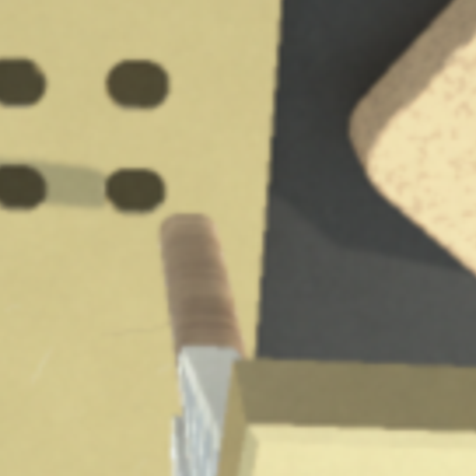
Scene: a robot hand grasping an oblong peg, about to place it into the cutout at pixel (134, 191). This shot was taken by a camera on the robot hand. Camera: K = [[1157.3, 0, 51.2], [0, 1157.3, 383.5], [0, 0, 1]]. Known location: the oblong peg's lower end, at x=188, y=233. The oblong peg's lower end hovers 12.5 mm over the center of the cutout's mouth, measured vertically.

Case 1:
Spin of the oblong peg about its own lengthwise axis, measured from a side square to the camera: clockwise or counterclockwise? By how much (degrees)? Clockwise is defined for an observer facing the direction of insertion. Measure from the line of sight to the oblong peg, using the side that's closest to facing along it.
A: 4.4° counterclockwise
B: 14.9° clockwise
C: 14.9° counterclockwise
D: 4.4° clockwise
B

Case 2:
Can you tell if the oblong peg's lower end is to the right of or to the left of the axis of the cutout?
right

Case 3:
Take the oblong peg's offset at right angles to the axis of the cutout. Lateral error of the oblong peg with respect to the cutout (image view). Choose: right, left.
Right

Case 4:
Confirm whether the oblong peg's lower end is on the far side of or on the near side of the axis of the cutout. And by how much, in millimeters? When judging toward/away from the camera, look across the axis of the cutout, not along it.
2 mm to the far side

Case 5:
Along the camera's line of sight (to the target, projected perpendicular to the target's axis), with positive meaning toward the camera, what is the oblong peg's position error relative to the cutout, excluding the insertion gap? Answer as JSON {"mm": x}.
{"mm": -2}

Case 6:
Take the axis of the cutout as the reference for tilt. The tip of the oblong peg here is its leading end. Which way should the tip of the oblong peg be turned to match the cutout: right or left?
Right

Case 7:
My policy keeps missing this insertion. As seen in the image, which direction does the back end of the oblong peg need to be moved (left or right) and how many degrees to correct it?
Left, 6.7 degrees

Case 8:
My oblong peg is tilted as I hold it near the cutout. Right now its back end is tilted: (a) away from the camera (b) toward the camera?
a

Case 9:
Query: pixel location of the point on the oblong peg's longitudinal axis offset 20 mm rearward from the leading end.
x=199, y=298

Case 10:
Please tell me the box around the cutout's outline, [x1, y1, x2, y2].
[103, 167, 166, 215]

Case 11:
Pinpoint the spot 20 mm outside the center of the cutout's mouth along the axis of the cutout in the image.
x=126, y=228

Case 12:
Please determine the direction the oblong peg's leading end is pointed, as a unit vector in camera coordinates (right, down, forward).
[0.02, -0.55, 0.83]

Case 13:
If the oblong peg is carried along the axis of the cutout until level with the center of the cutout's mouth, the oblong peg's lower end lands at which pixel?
x=189, y=209

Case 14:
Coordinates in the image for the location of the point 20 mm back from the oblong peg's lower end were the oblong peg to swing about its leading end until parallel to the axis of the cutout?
x=185, y=277
